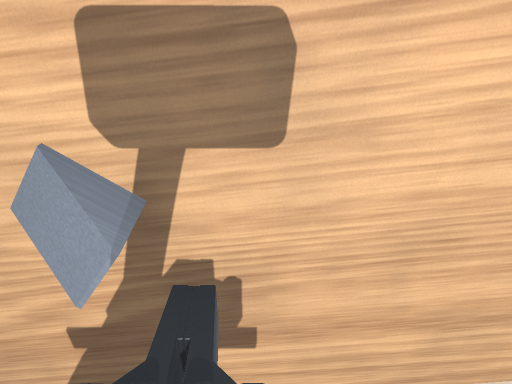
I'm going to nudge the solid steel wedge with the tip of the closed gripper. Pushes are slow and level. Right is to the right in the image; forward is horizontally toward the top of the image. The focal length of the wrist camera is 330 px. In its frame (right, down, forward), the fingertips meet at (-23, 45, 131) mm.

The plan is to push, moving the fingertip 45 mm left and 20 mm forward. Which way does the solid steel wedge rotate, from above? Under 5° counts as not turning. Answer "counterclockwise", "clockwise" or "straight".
clockwise

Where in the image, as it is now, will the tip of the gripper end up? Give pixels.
(68, 269)
